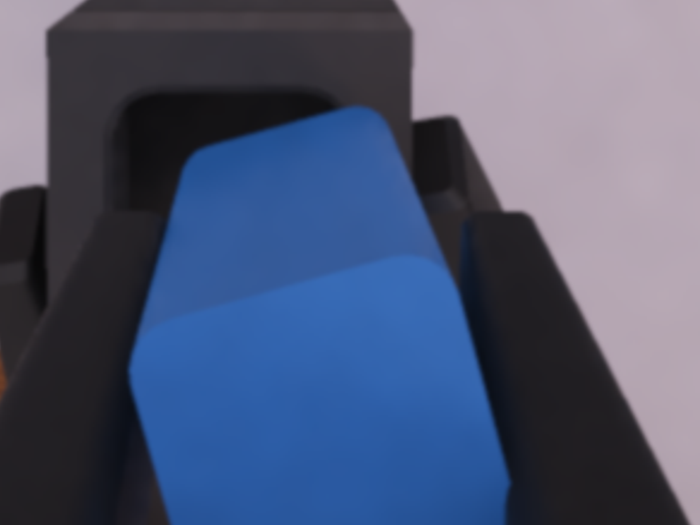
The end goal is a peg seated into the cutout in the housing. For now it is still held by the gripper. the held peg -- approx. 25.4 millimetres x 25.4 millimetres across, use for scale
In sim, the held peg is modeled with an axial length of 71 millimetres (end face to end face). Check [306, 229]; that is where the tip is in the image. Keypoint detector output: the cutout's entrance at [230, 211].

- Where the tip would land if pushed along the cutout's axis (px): [305, 216]

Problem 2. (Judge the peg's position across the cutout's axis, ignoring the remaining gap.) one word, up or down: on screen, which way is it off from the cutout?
down
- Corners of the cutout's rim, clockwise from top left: [110, 93], [349, 93], [347, 327], [111, 328]
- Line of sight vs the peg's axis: 13°

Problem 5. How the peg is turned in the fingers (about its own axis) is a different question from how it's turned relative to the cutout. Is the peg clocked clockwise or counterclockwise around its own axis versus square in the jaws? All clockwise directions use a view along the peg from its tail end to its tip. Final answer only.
Counterclockwise

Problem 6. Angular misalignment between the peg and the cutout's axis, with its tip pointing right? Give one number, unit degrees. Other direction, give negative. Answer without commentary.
-1

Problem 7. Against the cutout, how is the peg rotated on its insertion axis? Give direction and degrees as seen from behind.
Anticlockwise 15°

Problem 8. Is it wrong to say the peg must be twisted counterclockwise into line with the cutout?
Yes
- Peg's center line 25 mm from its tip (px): [311, 286]
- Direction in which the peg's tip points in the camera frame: [-0.05, -0.05, 1.00]

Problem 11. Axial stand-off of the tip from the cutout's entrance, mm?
Can't tell exactly from nearly end-on: roughly 0 to 10 mm. A side view would settle it.
